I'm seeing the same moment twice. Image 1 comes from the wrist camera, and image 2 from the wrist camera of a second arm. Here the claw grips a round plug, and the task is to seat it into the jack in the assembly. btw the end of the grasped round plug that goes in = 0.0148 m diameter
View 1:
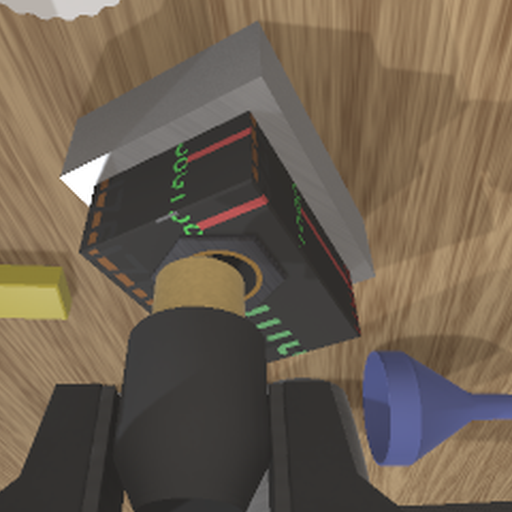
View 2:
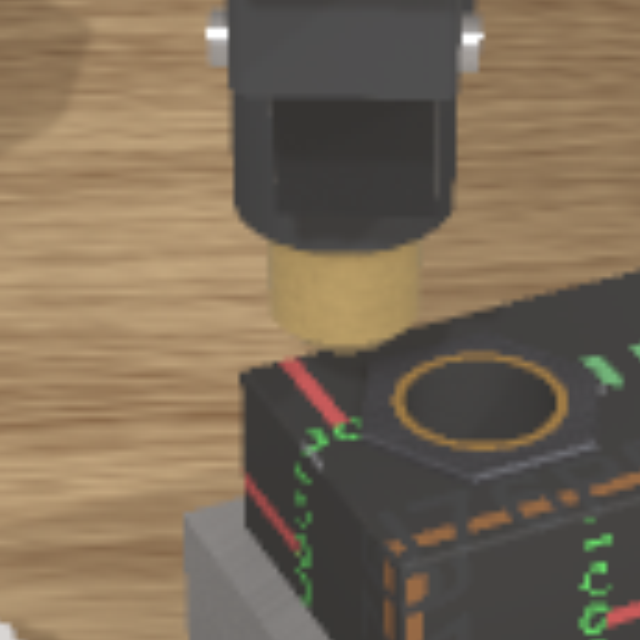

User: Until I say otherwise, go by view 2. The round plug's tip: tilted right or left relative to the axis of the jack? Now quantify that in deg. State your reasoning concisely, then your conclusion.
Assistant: Tip at [345, 324]
10 mm back along its center line: [344, 235]
If it were straight, that would be at [344, 235]
The difference has a component of 0.0 px left
At about 10.46 px/mm, that's 0.0 / 10.46 = 0.0 mm
Its tail end leans asin(0.0 / 10) = 0° that way
Answer: 0°
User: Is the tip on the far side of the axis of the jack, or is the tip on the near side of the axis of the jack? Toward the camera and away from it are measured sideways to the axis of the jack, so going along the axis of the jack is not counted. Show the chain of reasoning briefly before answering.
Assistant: View 2: tip at [345, 324], jack at [480, 400]
View 1: tip at [200, 276], jack at [218, 279]
Let g be the gap along the axis, d the offset away from view 2's camera, and s the offset to the right in view 2
s ≈ -13.4 mm
In view 2 it looks 7.1 mm out along the axis: 0.84 g + 0.55 d + 0.02 s = 7.1
In view 1 it looks -3.0 mm across the axis (right is positive): 1.0 d + 0.08 s = -3.0
Solving: g = 10.0 mm, d = -1.9 mm
Answer: Near side
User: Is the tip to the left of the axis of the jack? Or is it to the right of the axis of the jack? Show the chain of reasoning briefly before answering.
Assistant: Tip at [345, 324], jack at [480, 400]
Gap along the axis ≈ 10.1 mm
Pushed straight in, it lands at [345, 410]
Its miss has a component of 134.6 px left
Scale that way ≈ 10.03 px/mm
Offset = 134.6 / 10.03 = 13.4 mm
Answer: Left
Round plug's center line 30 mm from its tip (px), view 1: [192, 447]
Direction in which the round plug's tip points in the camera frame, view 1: [0.00, -0.77, 0.63]
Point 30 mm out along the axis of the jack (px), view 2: [487, 134]
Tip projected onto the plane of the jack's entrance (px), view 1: [202, 233]
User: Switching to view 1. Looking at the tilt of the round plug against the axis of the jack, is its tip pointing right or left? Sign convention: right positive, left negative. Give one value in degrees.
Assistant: 0
